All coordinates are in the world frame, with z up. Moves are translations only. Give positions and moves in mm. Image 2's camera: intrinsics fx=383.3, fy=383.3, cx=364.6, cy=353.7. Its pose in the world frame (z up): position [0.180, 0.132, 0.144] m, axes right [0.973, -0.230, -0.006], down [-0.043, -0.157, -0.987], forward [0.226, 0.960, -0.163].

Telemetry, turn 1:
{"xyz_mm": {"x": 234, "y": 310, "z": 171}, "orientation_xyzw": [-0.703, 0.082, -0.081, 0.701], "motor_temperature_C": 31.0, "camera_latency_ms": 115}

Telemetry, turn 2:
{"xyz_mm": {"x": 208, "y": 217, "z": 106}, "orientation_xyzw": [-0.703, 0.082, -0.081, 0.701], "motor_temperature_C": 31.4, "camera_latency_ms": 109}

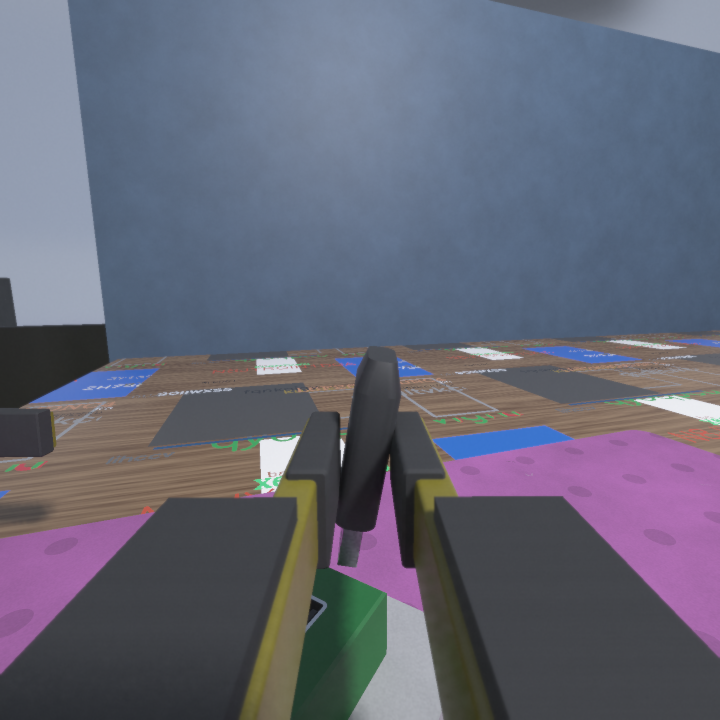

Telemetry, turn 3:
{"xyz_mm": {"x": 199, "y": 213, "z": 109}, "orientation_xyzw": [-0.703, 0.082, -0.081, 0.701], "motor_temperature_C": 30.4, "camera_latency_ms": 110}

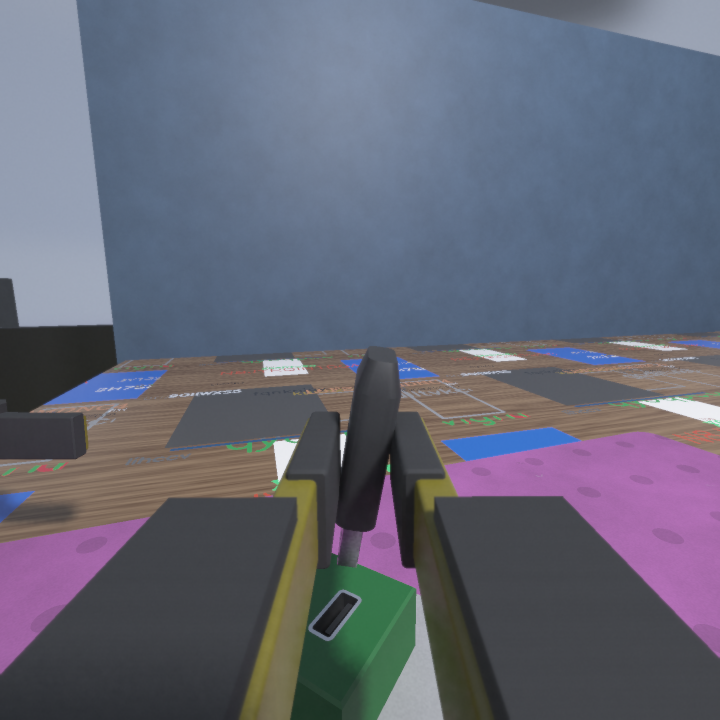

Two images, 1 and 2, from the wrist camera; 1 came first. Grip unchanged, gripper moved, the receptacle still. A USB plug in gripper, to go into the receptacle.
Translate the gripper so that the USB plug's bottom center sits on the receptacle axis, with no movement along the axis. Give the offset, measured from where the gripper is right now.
{"x": -4, "y": -2, "z": 0}
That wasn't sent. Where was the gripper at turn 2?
{"x": 208, "y": 217, "z": 106}
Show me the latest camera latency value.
110 ms
